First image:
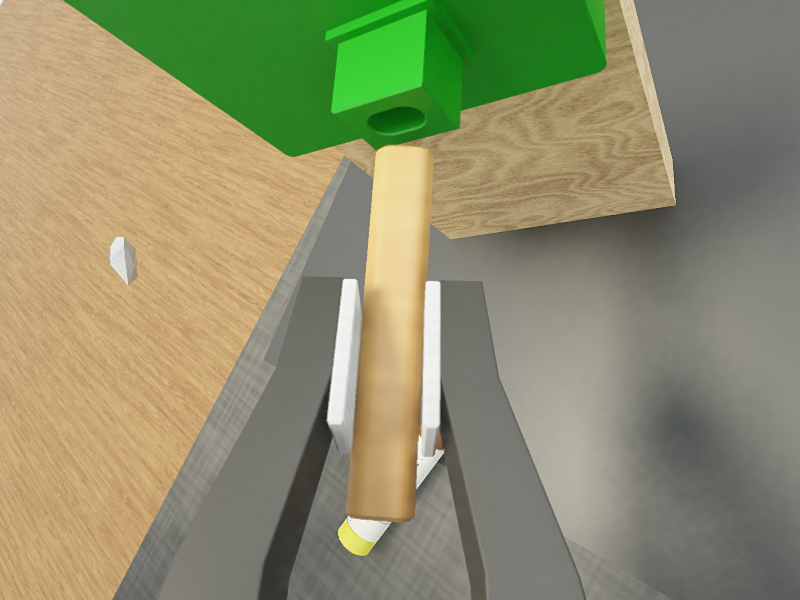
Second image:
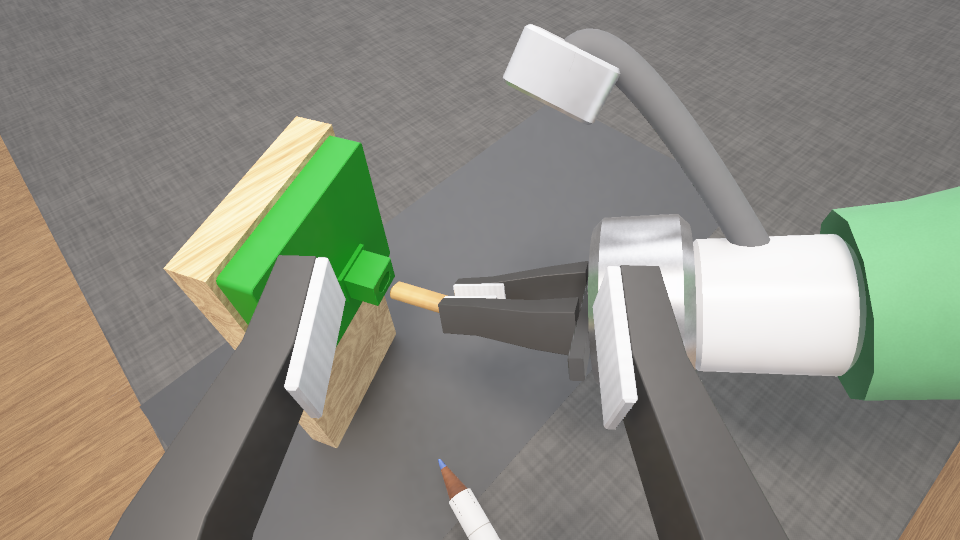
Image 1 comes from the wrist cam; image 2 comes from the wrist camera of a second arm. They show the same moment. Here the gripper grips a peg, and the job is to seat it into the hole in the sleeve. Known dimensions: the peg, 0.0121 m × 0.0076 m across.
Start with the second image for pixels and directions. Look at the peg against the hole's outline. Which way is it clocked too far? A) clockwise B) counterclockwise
A

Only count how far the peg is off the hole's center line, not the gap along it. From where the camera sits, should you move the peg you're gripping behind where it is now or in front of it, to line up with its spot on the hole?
In front

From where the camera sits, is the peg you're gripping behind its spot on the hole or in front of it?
Behind

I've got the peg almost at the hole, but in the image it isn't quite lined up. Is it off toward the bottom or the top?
bottom

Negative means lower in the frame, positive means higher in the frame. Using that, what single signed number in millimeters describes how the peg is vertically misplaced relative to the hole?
-2 mm

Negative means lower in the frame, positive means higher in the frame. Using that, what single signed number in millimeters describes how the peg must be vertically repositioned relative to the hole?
+2 mm
